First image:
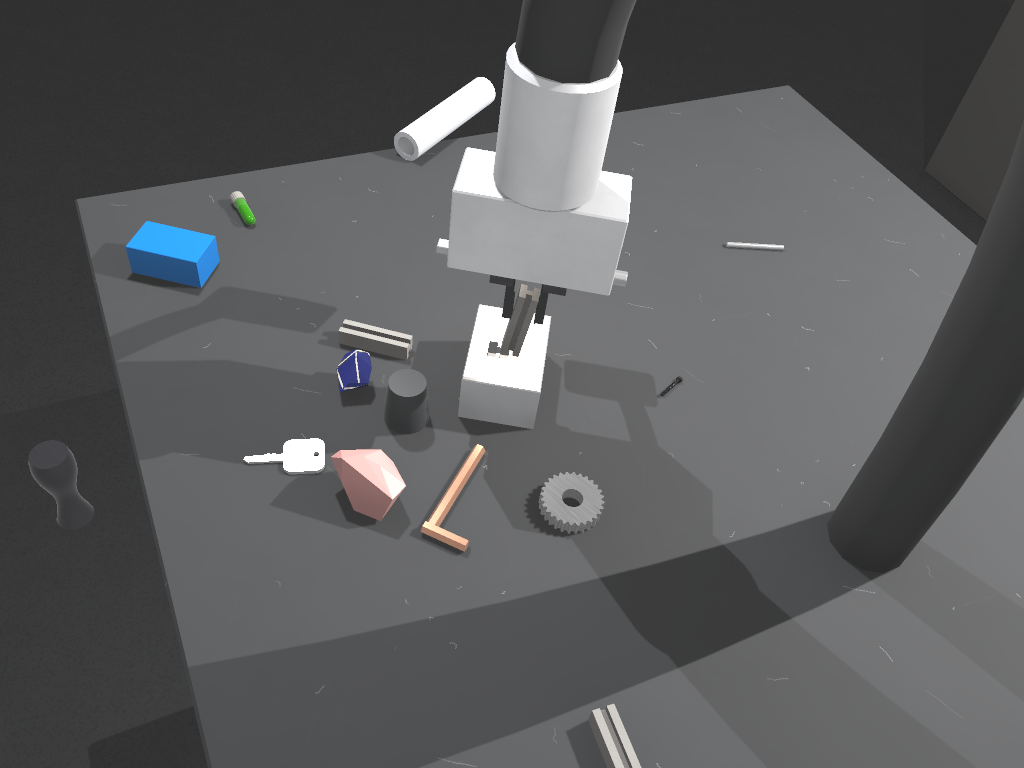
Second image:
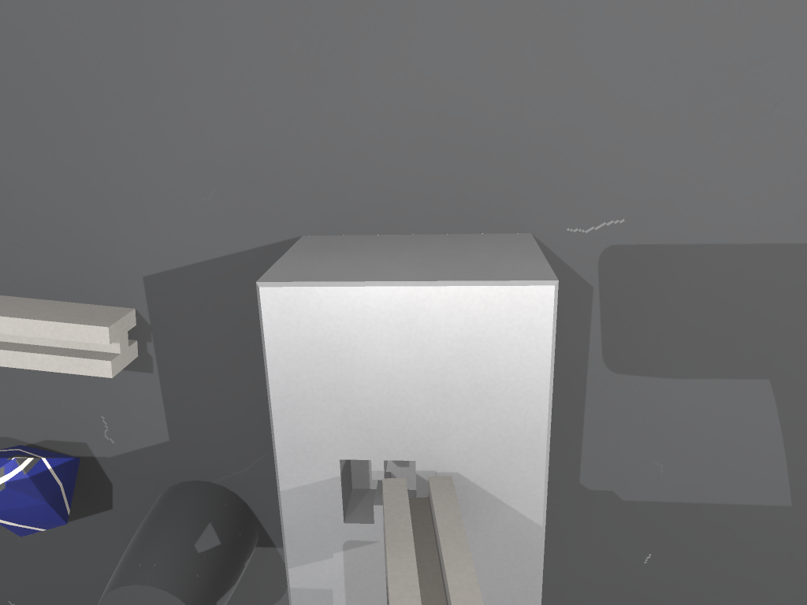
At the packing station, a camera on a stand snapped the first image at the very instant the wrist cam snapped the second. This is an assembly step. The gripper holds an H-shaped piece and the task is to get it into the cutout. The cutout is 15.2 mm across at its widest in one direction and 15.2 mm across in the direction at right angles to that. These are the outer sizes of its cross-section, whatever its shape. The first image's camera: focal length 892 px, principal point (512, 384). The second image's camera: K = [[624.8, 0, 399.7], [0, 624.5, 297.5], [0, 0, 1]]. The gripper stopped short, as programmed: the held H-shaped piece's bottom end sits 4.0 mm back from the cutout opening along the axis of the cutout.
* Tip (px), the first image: (510, 348)
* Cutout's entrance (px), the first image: (498, 350)
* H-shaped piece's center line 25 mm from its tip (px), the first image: (519, 323)
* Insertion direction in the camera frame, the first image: [-0.11, 0.67, 0.74]
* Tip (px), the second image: (417, 507)
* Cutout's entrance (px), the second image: (378, 492)
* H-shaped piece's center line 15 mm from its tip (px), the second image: (424, 559)
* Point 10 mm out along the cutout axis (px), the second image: (373, 525)
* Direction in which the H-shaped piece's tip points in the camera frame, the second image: [-0.06, -0.28, 0.96]
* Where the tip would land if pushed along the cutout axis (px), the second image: (418, 494)
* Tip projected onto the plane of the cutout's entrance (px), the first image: (509, 352)
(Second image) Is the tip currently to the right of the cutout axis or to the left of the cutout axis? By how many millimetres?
7.9 mm right
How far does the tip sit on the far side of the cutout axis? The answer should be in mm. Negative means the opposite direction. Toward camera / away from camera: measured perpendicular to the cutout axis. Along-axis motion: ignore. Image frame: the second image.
-0.9
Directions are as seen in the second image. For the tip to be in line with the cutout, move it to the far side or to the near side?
Far side
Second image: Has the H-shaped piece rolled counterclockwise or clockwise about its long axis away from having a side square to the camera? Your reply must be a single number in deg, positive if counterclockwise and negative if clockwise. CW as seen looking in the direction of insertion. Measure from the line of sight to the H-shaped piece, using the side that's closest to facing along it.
-7
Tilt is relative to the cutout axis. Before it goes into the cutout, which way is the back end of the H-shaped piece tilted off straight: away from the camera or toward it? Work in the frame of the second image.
The back end is tilted 3° toward the camera.
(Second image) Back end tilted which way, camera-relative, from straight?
Toward the camera.
